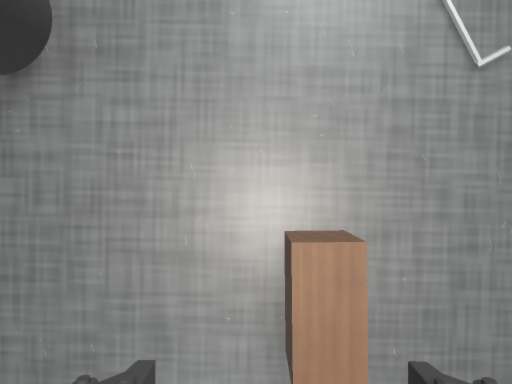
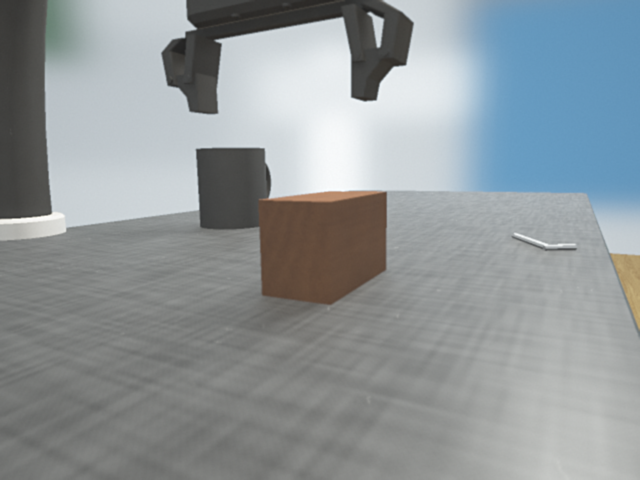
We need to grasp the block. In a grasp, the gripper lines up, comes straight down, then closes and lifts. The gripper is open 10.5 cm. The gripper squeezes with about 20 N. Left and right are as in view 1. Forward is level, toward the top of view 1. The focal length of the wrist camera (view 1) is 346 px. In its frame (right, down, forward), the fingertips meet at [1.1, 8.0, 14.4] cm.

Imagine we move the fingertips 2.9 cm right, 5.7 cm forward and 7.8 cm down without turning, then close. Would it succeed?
Yes

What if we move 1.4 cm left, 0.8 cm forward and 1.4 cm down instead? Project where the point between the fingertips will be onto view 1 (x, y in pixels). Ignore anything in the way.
[248, 349]

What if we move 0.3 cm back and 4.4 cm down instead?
[276, 343]

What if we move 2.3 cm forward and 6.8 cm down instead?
[274, 284]

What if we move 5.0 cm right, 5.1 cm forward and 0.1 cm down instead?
[401, 262]

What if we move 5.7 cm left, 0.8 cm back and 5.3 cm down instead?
[175, 344]
